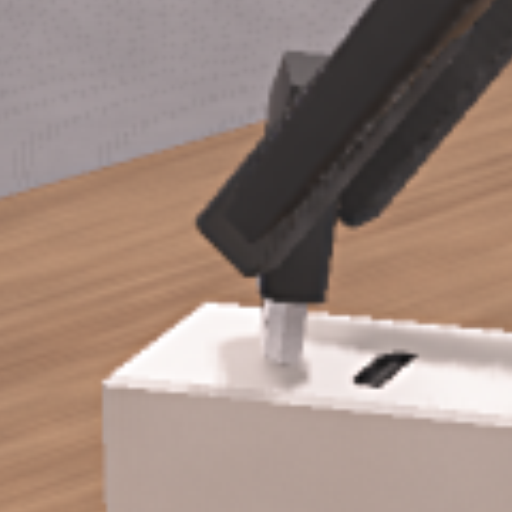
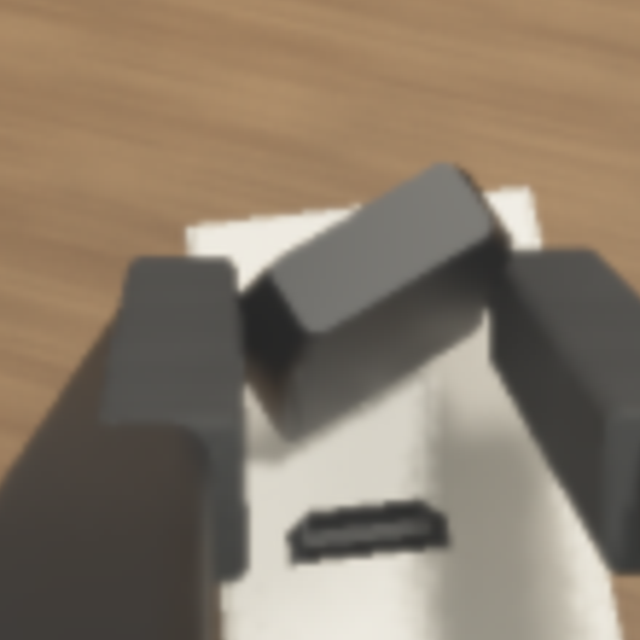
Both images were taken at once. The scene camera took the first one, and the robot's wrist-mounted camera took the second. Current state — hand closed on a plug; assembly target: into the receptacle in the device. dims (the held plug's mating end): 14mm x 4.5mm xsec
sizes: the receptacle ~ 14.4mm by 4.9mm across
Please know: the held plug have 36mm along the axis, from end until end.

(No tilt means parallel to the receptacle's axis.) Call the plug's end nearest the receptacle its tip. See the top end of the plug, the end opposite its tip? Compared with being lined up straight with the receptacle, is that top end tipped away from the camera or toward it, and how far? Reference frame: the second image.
Toward the camera, 8 degrees.
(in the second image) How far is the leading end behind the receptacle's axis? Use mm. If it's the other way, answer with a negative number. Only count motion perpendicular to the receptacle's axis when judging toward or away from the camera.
+14.3
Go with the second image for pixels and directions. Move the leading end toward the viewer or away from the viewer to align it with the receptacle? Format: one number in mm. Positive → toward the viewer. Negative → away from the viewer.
+14.3
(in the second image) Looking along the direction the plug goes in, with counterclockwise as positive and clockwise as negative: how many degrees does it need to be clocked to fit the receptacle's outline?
-25°
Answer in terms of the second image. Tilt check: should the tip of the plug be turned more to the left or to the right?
right
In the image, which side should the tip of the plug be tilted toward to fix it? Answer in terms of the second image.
Right
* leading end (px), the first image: (278, 346)
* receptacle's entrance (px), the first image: (382, 369)
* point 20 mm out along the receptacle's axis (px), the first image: (380, 215)
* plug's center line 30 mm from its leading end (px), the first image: (307, 119)
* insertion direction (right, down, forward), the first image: [0.02, 0.93, 0.36]
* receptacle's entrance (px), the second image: (366, 530)
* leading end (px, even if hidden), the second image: (356, 373)
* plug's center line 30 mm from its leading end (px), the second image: (376, 273)
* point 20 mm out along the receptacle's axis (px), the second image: (368, 454)
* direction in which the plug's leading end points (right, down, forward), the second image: [0.02, 0.33, 0.94]
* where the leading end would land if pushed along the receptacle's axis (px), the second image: (356, 379)
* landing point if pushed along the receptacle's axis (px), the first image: (278, 356)
